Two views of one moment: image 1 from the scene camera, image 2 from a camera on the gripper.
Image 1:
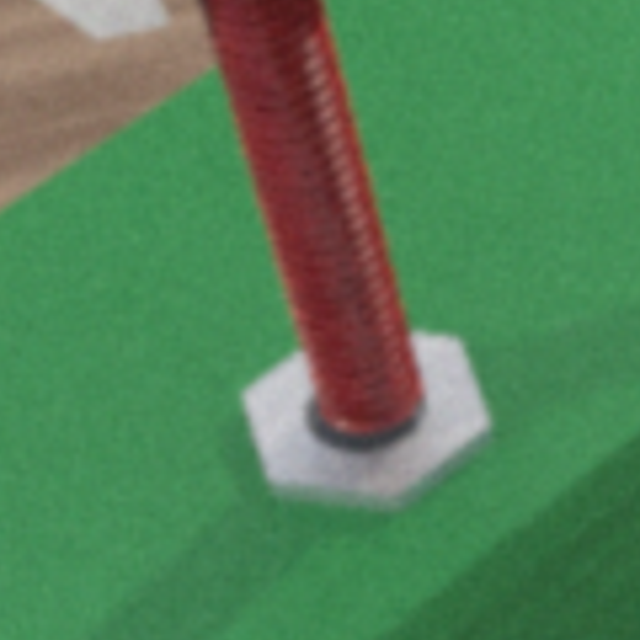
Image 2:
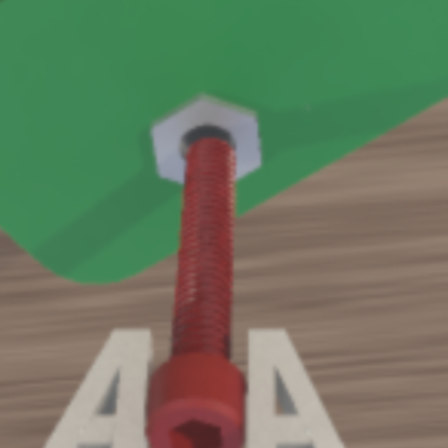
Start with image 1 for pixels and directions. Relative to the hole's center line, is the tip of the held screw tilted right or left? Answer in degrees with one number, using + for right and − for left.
+3
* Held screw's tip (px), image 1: [371, 396]
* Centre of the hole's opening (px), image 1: [365, 408]
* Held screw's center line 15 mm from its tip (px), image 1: [315, 196]
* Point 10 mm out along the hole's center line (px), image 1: [340, 276]
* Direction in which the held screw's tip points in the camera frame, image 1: [0.06, 0.67, 0.74]
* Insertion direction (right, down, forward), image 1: [0.00, 0.68, 0.73]
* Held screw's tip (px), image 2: [211, 156]
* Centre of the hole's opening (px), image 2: [207, 147]
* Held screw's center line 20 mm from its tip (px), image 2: [204, 282]
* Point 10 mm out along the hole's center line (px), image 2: [209, 205]
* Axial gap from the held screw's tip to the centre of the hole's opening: 1.2 mm
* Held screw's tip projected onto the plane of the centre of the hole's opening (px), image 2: [210, 150]
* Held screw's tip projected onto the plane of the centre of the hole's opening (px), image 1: [374, 412]
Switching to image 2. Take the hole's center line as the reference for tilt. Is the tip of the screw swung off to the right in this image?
Yes.
